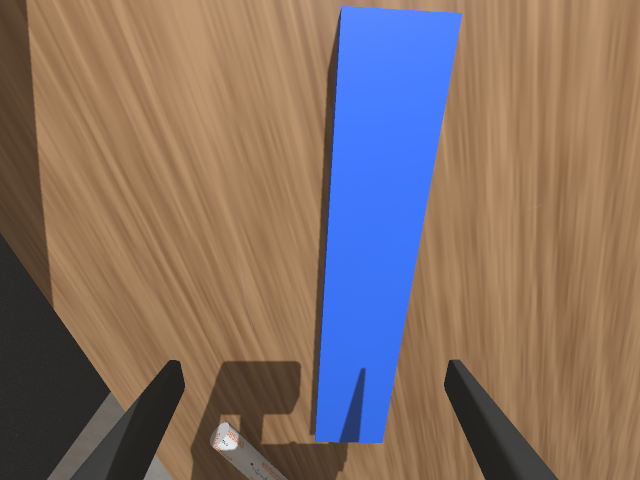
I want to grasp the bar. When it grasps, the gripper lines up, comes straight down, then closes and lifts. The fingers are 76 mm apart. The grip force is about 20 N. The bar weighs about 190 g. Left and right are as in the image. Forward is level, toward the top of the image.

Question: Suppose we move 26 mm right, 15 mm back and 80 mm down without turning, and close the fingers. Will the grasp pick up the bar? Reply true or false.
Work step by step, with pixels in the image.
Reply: Open fingertips: (293, 278) and (432, 278)
Their height above the table: 7 mm
Way in: clear.
The fingers overlap it by 13 mm from their tips.
Width at the pads: 43 mm
Once gripped, the pads press on it head-on.
Weight: about 190 g
Center of mass: (364, 277), 2 mm horizontally from the middle of where it's gripped
The pads can hold that.
Answer: true

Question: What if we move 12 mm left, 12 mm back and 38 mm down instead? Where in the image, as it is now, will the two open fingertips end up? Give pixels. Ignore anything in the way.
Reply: (194, 322) and (378, 322)

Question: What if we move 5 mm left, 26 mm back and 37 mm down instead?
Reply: (215, 352) and (392, 351)
